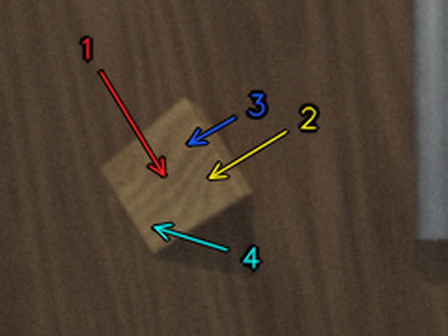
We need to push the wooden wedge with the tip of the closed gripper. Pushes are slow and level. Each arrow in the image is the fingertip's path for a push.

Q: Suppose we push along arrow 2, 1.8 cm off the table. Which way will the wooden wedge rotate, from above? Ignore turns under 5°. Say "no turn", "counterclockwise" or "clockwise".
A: clockwise
